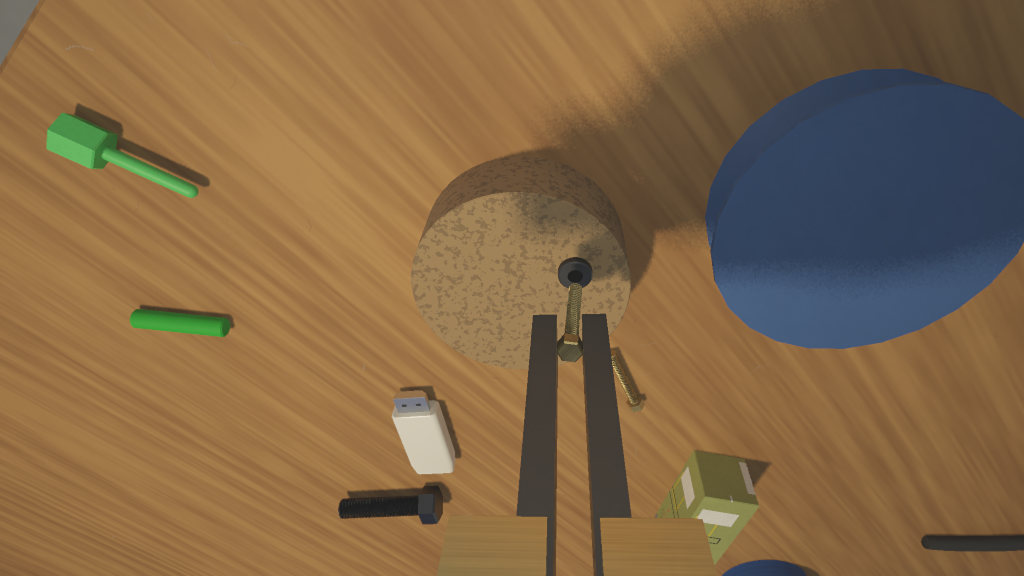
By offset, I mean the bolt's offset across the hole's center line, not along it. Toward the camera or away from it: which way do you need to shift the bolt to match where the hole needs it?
Toward

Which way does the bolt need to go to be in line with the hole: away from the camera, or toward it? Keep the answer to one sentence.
It needs to go toward the camera.

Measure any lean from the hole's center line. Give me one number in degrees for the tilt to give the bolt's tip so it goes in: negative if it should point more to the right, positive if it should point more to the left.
+4°

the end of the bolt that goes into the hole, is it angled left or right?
right

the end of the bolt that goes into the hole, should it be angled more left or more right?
left

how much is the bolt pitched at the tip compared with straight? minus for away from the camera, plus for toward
-6°

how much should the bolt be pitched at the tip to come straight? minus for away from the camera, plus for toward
+6°
